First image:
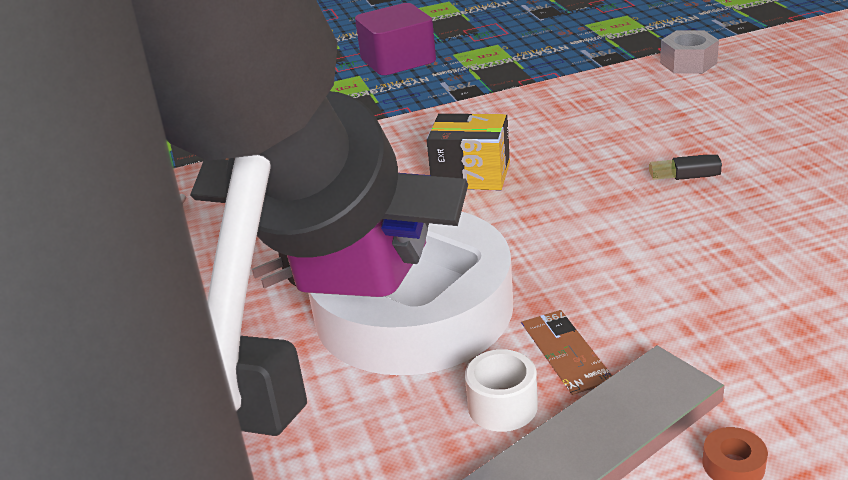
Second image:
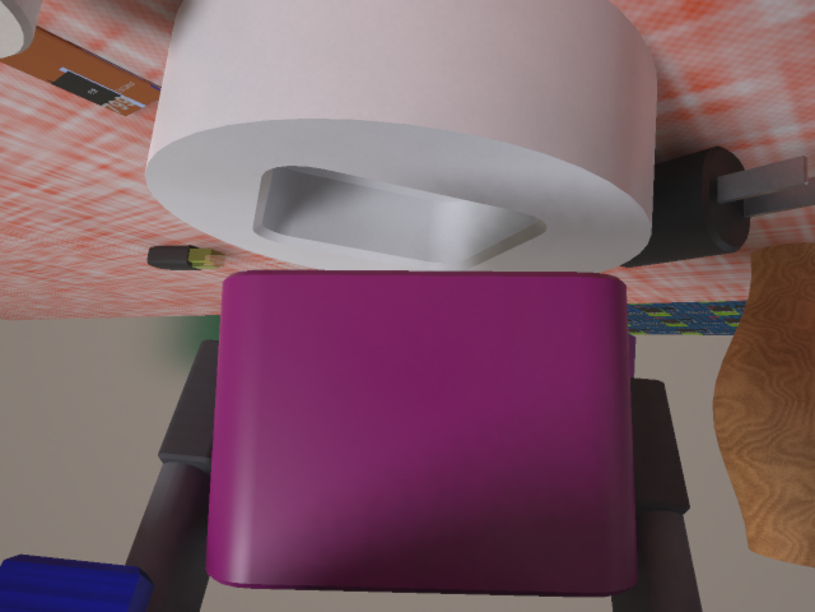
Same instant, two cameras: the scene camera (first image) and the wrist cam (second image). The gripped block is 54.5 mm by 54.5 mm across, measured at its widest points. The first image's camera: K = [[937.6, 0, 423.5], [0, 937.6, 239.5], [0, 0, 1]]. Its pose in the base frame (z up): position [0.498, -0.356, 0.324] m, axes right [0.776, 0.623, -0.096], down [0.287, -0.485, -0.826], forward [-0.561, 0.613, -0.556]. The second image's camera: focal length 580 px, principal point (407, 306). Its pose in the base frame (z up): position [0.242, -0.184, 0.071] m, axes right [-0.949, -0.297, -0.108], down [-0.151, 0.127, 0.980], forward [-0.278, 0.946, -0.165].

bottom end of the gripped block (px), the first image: (362, 264)
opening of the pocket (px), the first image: (411, 263)
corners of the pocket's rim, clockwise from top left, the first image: (339, 273), (405, 224), (484, 253), (419, 308)
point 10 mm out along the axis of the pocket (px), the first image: (409, 248)
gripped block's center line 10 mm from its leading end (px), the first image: (358, 247)
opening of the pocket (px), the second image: (385, 231)
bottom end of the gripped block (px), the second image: (423, 302)
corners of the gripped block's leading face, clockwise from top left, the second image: (213, 269), (635, 272), (547, 321), (301, 319)
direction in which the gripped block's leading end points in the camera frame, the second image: [0.01, -0.99, 0.14]
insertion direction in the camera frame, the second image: [0.11, -0.98, 0.17]
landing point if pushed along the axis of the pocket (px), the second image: (435, 179)
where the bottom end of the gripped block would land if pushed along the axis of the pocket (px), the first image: (368, 299)
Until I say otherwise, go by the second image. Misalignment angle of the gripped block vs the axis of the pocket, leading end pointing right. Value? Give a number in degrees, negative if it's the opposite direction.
-5.4
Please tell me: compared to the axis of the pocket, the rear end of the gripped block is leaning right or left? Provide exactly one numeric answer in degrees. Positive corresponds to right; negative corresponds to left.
+5.4
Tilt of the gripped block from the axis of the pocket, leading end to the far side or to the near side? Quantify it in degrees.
near side, 1.2°
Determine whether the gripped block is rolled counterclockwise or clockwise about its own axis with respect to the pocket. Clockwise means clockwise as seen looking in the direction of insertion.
counterclockwise
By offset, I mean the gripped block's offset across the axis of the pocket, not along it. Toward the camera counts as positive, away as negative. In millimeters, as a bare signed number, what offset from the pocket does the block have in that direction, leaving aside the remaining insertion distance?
35
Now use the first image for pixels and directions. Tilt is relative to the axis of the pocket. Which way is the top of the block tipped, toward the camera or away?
away
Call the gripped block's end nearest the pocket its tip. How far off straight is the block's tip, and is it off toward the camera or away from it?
3.8°, toward the camera
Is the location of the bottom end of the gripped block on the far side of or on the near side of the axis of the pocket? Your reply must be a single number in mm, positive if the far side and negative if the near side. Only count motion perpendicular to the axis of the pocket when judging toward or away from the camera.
-26
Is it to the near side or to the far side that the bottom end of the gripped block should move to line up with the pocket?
far side
